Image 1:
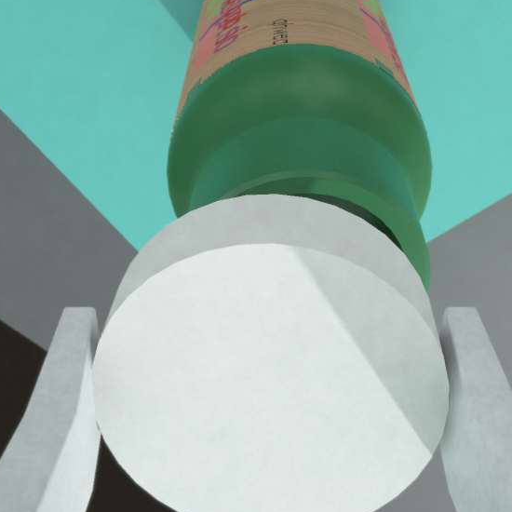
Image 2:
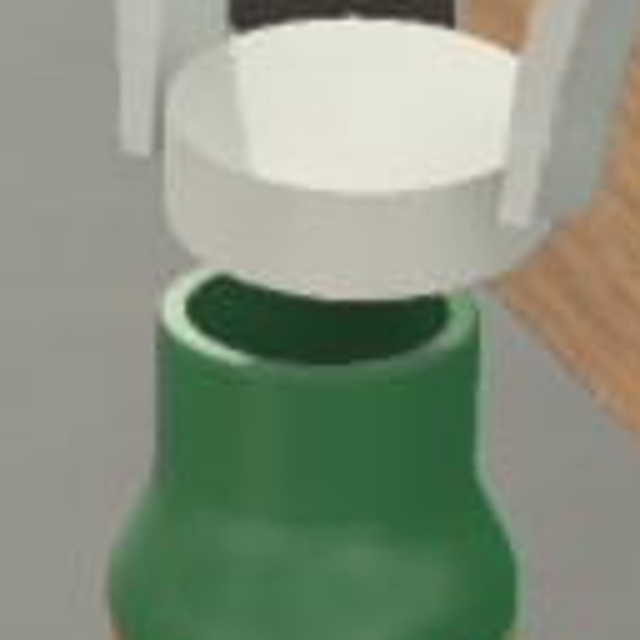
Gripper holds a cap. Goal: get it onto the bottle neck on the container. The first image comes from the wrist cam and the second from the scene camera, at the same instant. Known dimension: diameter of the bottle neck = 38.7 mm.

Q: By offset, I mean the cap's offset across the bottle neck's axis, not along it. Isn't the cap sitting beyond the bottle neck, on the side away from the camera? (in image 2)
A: No
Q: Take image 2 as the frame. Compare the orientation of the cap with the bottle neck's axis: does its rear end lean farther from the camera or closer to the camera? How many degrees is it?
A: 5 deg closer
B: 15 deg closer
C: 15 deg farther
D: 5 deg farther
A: A
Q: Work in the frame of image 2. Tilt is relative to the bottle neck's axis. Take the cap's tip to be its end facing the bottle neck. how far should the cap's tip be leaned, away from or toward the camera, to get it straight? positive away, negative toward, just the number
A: -5°
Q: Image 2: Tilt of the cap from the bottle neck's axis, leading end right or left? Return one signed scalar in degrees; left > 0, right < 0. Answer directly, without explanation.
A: 0
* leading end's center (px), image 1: (271, 338)
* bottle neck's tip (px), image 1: (304, 283)
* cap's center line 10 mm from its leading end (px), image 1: (269, 382)
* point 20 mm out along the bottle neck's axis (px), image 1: (309, 369)
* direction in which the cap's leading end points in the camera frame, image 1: [0.06, -0.41, 0.91]
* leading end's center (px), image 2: (358, 210)
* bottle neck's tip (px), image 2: (318, 309)
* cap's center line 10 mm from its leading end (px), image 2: (359, 133)
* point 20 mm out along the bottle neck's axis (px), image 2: (321, 151)
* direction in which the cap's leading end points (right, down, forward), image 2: [-0.03, 0.82, 0.57]
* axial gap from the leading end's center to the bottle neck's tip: 13.7 mm
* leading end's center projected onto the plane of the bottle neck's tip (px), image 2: (355, 318)
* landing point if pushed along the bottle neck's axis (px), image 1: (271, 281)
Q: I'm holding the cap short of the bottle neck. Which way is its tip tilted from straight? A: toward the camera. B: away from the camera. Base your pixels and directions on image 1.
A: B
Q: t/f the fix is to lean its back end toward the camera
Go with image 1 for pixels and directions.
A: false
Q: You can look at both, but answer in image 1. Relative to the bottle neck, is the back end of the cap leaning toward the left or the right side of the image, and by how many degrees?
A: Toward the left side, 2 degrees
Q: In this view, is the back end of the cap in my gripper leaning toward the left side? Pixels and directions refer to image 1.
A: Yes
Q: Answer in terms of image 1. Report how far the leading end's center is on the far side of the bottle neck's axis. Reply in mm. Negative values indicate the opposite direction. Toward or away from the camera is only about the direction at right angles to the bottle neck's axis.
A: -0.4
